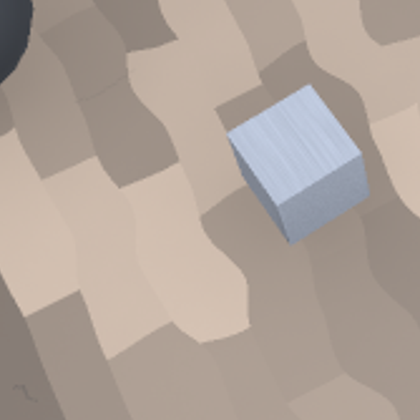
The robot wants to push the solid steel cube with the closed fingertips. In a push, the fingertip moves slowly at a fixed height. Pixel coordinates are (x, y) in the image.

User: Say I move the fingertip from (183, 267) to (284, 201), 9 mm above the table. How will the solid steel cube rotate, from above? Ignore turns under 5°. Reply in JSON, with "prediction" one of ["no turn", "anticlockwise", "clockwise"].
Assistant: {"prediction": "anticlockwise"}
